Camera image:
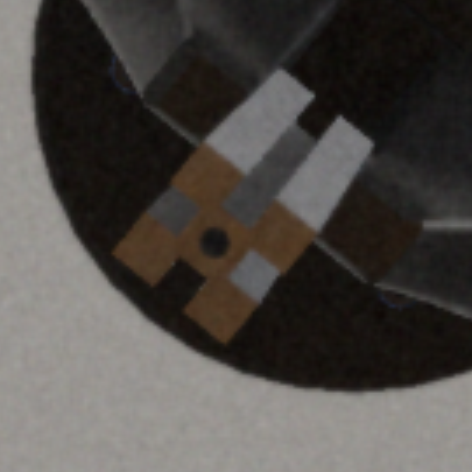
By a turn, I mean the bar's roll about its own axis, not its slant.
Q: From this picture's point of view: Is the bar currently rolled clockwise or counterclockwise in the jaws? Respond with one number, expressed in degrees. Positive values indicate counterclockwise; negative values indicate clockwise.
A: 0
